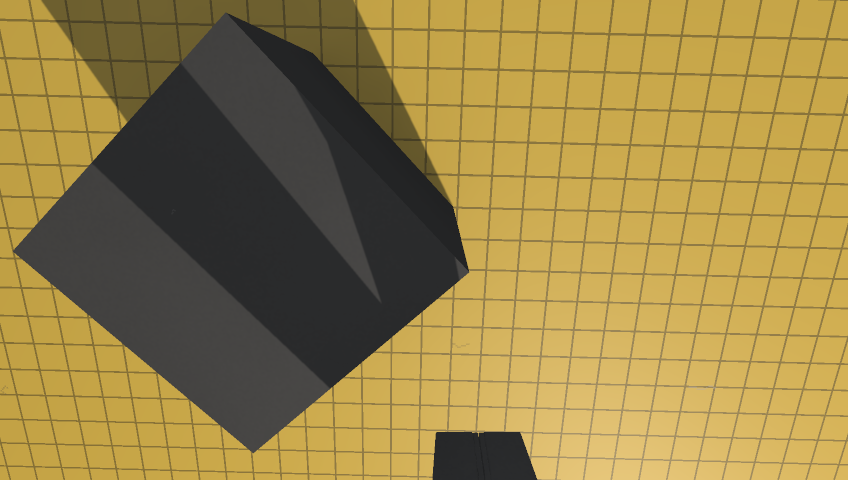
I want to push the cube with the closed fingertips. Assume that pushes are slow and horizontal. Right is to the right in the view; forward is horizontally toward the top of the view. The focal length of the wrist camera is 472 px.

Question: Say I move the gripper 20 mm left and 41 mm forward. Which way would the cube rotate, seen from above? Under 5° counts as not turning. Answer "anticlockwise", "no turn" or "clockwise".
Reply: anticlockwise
